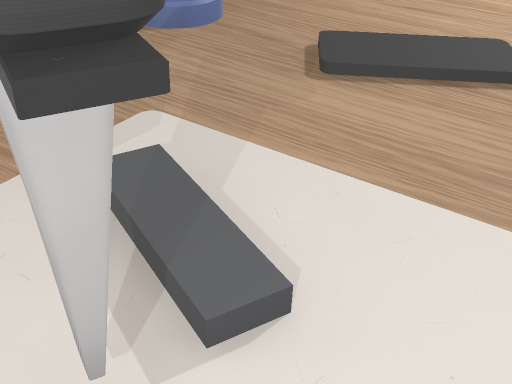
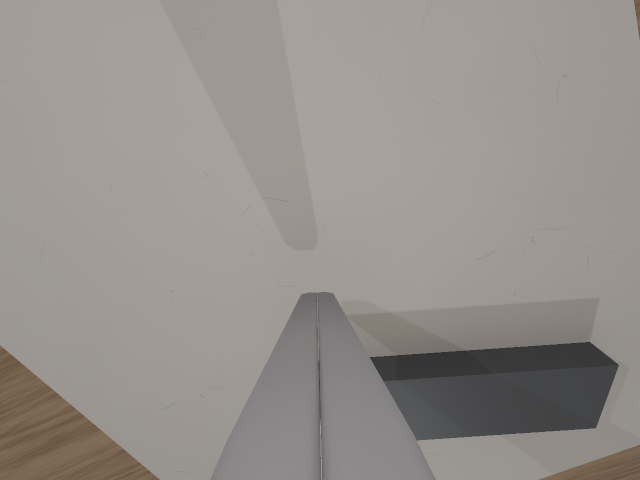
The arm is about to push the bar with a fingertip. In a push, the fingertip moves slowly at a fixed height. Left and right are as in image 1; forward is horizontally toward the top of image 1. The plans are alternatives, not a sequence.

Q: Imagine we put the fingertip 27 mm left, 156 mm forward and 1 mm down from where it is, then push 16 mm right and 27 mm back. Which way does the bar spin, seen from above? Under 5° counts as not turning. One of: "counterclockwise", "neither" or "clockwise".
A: neither

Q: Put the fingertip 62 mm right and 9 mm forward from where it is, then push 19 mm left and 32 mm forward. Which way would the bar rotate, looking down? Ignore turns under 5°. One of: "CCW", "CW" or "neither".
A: neither

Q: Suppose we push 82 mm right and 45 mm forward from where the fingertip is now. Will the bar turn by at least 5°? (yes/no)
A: yes

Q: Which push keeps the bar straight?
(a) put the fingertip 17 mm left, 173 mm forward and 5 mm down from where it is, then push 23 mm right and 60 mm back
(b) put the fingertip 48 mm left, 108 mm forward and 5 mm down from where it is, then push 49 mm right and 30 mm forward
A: (a)

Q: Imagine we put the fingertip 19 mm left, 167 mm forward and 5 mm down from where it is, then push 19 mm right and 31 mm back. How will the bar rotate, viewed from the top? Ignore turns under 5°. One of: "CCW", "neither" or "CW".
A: neither

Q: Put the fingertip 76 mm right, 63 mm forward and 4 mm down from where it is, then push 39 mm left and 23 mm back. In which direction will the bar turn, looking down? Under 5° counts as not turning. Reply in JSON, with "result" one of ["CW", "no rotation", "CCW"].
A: {"result": "CW"}

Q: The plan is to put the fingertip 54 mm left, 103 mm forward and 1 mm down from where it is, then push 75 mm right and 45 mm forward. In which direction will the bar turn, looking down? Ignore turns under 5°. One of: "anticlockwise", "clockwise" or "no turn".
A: clockwise

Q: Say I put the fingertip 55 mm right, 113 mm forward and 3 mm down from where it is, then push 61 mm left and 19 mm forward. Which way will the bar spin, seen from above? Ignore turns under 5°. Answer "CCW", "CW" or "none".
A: CCW

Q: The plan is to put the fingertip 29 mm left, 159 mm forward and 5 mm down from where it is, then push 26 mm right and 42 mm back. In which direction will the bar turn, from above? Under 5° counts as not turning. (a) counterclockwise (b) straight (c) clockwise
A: b
